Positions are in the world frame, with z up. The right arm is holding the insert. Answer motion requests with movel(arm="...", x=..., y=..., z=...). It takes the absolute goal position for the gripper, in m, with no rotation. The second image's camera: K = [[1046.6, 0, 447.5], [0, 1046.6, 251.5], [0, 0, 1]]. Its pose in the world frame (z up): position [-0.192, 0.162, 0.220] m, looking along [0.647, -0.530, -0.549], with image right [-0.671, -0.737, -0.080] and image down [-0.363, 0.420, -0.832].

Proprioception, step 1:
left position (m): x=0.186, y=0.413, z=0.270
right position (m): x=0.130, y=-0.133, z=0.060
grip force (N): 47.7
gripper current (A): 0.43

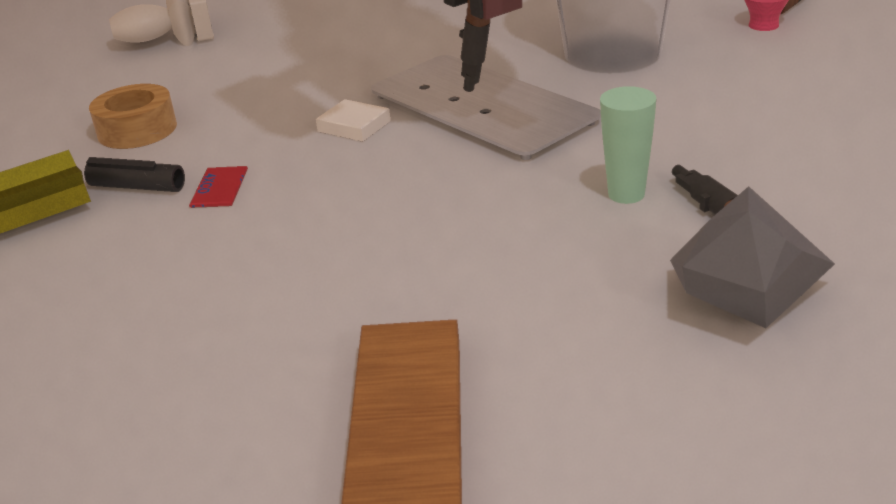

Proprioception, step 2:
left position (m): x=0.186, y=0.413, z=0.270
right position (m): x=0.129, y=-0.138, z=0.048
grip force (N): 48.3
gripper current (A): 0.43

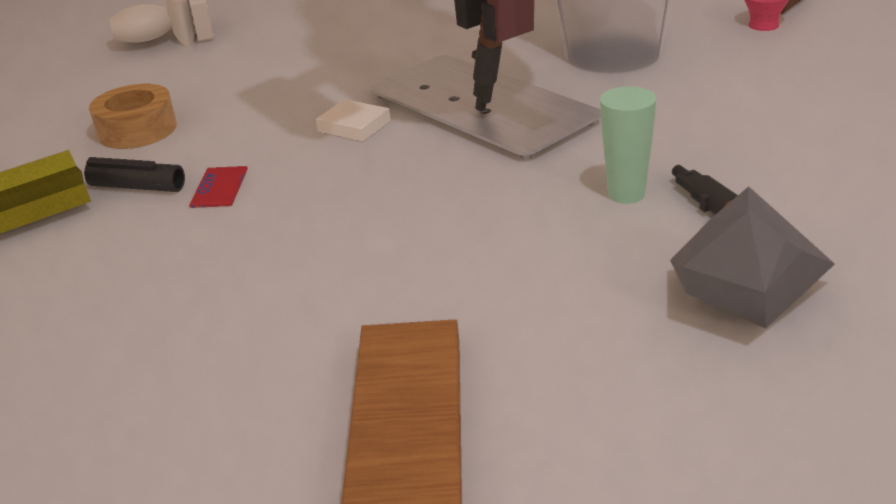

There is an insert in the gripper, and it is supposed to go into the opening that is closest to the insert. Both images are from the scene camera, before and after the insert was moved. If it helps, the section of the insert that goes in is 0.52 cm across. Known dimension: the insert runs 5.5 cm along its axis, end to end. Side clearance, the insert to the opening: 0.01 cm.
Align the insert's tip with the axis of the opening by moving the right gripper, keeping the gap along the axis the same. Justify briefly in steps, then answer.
Now at x=0.129, y=-0.138, z=0.048
Move by x=-0.002, y=-0.001, z=0.000
x: 0.129 - 0.002 = 0.127
y: -0.138 - 0.001 = -0.139
z: 0.048 + 0.000 = 0.048
Answer: movel(arm="right", x=0.127, y=-0.139, z=0.048)

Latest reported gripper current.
0.43 A
